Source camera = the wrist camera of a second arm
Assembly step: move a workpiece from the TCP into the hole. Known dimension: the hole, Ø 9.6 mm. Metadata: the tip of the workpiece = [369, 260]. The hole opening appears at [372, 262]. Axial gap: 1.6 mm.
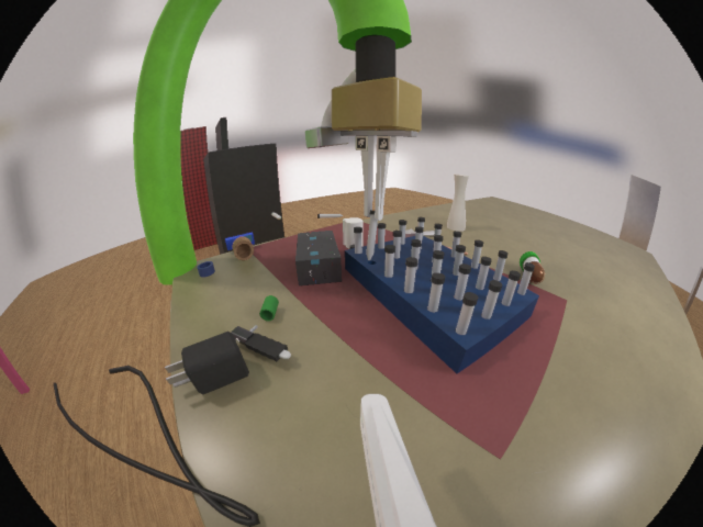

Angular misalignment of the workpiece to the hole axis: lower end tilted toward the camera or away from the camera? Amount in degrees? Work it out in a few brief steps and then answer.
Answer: If it were straight, the workpiece would be seen about 65° from end-on
It's seen about 82° from end-on
Its back end leans 82 - 65 = 17° away from the camera, so its lower end points toward the camera
Answer: 17° toward

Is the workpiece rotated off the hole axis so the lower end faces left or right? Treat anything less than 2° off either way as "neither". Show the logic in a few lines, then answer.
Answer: Lower end at [369, 260]
50 mm back along its center line: [374, 217]
If it were straight, that would be at [369, 218]
The difference has a component of 4.7 px right
At about 0.9 px/mm, that's 4.7 / 0.9 = 5.2 mm
Its back end leans asin(5.2 / 50) = 6° that way, so its lower end points left
Answer: left

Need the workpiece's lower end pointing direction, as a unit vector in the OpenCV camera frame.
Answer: [-0.11, 0.98, 0.16]

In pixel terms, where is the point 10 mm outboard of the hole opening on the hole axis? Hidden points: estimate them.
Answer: [372, 254]

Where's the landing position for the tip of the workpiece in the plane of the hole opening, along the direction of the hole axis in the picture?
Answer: [369, 261]
